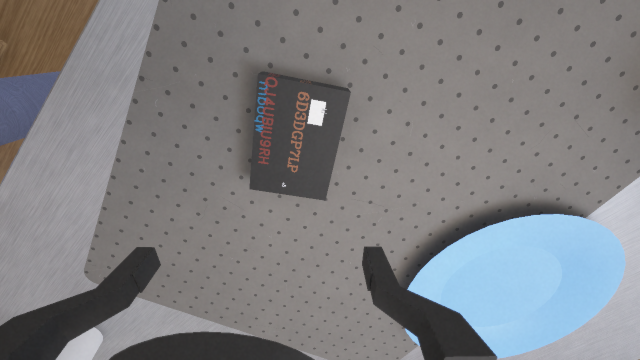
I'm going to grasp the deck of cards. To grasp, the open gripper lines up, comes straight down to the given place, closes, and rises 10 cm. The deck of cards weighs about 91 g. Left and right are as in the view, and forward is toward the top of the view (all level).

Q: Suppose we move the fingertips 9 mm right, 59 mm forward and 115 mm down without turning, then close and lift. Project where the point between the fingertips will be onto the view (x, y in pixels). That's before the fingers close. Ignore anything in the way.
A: [293, 80]

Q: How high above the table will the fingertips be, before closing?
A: 11 mm

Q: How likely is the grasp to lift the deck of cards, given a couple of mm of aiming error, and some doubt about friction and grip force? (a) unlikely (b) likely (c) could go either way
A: c

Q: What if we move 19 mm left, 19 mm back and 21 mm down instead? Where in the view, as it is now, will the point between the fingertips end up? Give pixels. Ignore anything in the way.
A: [237, 254]

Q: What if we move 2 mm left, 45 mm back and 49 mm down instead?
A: [278, 253]

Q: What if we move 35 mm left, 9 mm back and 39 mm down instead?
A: [214, 220]

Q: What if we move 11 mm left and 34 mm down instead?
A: [252, 211]
